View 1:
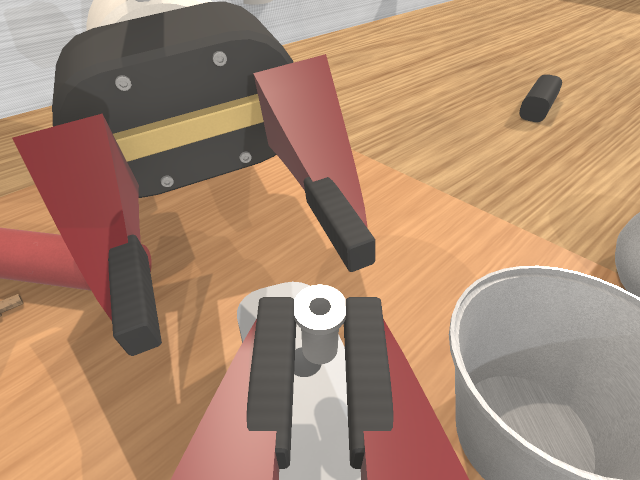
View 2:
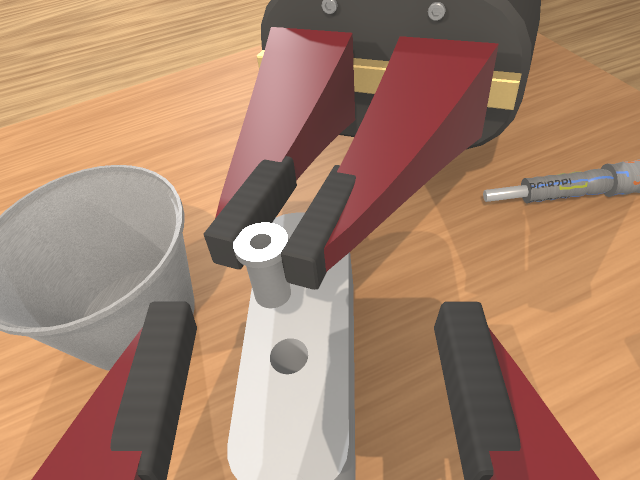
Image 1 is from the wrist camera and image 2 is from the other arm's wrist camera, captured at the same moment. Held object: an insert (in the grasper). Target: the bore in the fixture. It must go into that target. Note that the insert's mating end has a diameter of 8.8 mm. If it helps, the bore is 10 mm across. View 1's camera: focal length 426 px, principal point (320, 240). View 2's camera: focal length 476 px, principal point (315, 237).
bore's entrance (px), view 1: (304, 361)
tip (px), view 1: (320, 348)
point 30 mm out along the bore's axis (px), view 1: (301, 290)
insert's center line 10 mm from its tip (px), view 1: (320, 325)
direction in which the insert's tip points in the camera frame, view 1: [0.00, 0.69, 0.72]
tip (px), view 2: (273, 293)
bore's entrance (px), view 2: (288, 355)
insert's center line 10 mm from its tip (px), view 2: (266, 265)
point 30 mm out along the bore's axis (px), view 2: (266, 289)
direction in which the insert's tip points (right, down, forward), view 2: [0.09, 0.71, 0.70]
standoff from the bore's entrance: 17 mm
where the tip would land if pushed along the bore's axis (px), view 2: (284, 328)
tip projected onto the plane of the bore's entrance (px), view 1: (320, 383)

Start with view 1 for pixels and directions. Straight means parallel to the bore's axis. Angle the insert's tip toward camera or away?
toward

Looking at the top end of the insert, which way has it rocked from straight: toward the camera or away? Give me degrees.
Toward the camera, 5.2°

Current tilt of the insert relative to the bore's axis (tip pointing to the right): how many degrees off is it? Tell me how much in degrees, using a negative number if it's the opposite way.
0.0

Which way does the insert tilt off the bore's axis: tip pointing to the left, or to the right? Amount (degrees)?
0.0 deg

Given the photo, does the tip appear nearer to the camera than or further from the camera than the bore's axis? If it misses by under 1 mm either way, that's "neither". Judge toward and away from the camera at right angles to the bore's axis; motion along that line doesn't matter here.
nearer

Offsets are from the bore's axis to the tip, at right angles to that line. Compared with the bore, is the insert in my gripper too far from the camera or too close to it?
It's too close to the camera.

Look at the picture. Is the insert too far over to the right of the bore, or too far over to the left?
right

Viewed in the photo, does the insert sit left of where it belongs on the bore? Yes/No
No

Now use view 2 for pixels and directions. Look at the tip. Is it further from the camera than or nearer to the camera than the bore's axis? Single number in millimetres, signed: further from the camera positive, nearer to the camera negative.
8
